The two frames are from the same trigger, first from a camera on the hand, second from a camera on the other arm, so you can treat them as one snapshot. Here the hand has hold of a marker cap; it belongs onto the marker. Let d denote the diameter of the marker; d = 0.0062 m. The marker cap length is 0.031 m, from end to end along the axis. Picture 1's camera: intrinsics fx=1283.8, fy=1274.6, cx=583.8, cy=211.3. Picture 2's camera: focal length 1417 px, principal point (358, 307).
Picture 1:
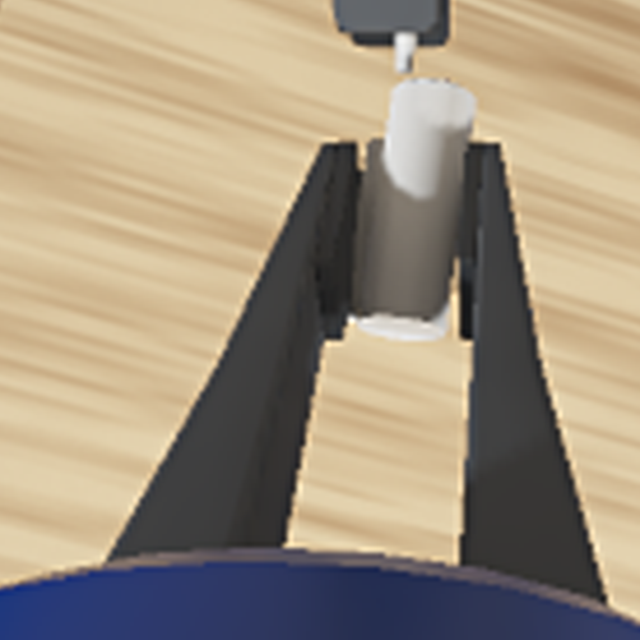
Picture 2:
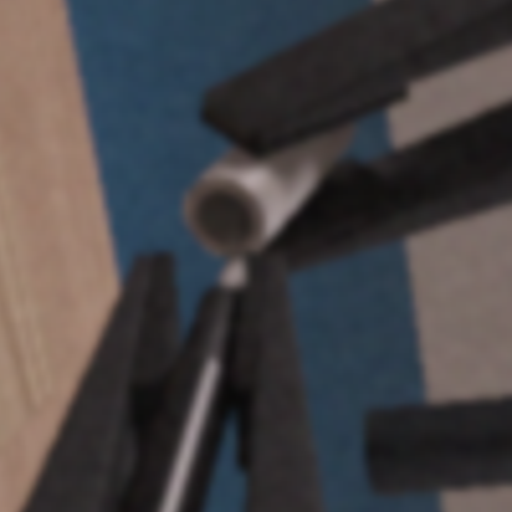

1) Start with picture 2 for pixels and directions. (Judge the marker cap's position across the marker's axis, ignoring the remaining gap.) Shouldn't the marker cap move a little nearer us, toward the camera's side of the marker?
No
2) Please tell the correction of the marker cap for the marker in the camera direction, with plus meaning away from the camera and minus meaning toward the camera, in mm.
+2.8 mm
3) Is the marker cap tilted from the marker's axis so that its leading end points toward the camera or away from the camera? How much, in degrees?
1° toward
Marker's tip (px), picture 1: (405, 71)
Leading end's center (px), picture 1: (434, 95)
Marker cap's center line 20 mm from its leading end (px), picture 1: (413, 243)
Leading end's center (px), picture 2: (224, 218)
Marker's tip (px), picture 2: (238, 258)
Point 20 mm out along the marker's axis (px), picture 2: (265, 169)
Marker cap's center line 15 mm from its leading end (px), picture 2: (273, 167)
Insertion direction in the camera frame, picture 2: [-0.10, 0.59, -0.80]
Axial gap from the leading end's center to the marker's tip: 2.7 mm
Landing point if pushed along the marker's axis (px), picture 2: (220, 231)
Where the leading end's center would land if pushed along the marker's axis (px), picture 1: (435, 75)
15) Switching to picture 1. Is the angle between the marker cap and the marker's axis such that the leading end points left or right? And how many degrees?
7° right
